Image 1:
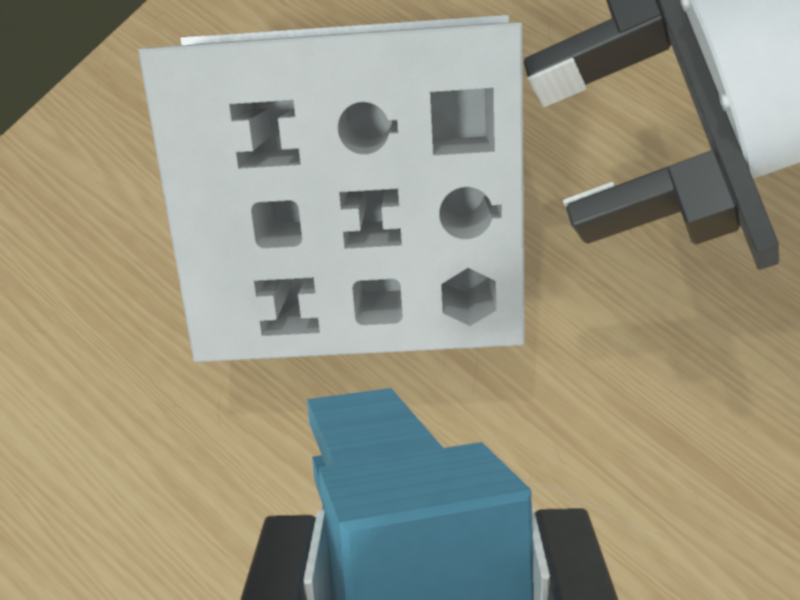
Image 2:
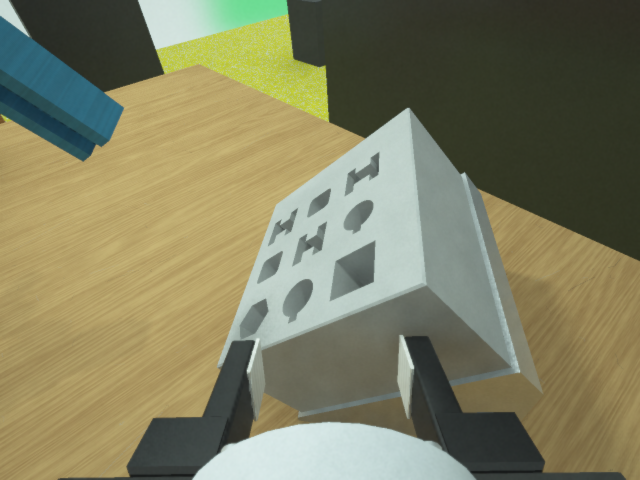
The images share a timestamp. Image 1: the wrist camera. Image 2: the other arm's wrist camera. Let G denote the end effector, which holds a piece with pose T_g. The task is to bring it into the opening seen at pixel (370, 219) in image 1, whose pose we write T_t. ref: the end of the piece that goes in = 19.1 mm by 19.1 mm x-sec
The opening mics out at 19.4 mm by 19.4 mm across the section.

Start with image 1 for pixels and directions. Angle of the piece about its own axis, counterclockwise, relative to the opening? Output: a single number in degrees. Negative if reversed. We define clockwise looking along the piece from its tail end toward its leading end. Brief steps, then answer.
Across its leading end, its midline runs from (310,440) to (394,428)
Matched to the opening, that would run from (310,441) to (394,427)
So it's rolled about 1° clockwise
=> -1

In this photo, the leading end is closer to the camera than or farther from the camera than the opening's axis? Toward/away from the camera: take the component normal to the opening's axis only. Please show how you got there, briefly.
Image 1: leading end at (352,434), opening at (370,219)
Image 2: leading end at (103,134), opening at (309,243)
Let g be the gap along the axis, d the offset away from image 1's camera, and s the offset to the right in image 1
s ≈ 5.6 mm
In image 1 it looks 47.8 mm out along the axis: 0.26 g + 0.97 d - 0.04 s = 47.8
In image 2 it looks 91.2 mm out along the axis: 0.91 g + 0.34 d - 0.25 s = 91.2
Solving: g = 92.5 mm, d = 24.7 mm
=> farther

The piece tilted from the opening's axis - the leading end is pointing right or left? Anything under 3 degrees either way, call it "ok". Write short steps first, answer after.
Leading end at (352,434)
50 mm back along its center line: (409,535)
If it were straight, that would be at (328,594)
The difference has a component of 67.9 px right
At about 6.19 px/mm, that's 67.9 / 6.19 = 11.0 mm
Its tail end leans asin(11.0 / 50) = 13° that way, so its leading end points left
=> left

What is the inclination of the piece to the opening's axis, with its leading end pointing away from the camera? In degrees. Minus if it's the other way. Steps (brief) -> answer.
Leading end at (352,434)
50 mm back along its center line: (409,535)
If it were straight, that would be at (328,594)
The difference has a component of 60.4 px closer to the camera
At about 5.04 px/mm, that's 60.4 / 5.04 = 12.0 mm
Its tail end leans asin(12.0 / 50) = 14° that way, so its leading end points farther from the camera
=> 14

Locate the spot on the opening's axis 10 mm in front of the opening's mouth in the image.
(369,226)

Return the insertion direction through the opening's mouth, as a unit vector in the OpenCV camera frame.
[0.02, -0.35, 0.94]

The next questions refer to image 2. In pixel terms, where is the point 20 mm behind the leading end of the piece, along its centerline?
(49,98)

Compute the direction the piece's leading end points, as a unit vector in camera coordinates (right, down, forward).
[0.56, 0.44, 0.70]

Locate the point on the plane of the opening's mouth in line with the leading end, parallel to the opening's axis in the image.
(274,263)

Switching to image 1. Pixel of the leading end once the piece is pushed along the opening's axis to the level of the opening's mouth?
(374,292)

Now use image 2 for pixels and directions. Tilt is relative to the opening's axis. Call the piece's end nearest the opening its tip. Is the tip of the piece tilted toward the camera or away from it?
away
